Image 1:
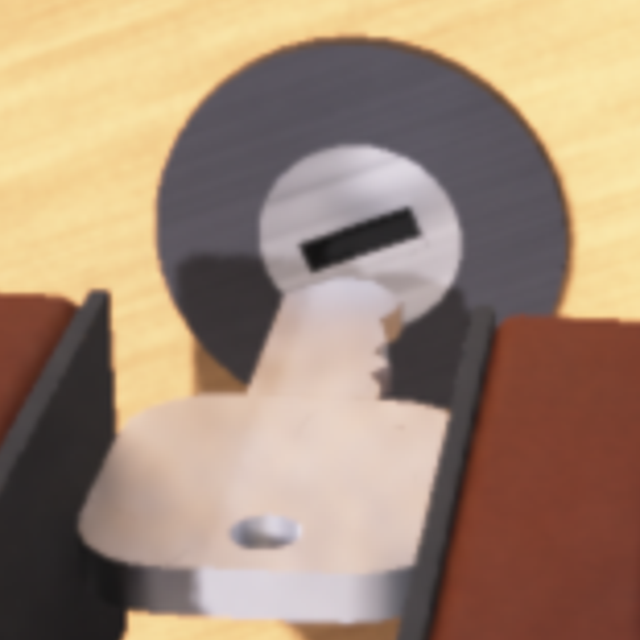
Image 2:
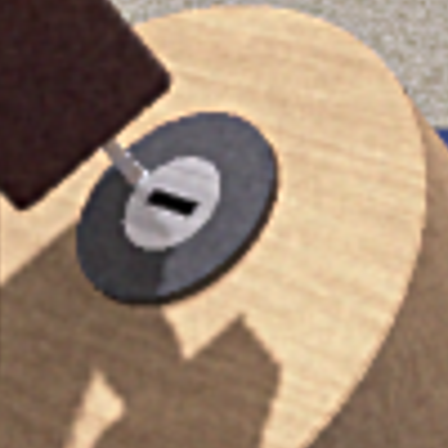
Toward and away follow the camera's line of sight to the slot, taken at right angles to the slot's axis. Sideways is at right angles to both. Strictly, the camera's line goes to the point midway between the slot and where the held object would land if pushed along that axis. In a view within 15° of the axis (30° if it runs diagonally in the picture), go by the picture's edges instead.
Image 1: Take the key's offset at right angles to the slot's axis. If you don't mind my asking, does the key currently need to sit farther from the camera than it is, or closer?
closer
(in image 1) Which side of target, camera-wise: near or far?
Far.
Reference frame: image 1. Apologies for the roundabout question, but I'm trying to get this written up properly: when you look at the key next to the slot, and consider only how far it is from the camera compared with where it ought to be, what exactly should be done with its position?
Move it closer to the camera
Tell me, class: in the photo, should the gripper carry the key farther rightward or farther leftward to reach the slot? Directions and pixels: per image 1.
It should carry it farther leftward.
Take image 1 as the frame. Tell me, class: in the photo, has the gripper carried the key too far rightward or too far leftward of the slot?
It has carried it too far rightward.
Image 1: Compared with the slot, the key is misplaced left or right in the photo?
Right
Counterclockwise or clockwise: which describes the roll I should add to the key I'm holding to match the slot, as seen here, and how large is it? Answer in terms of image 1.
Counterclockwise, 23°.
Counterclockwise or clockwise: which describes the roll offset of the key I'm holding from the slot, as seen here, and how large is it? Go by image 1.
Clockwise, 23°.
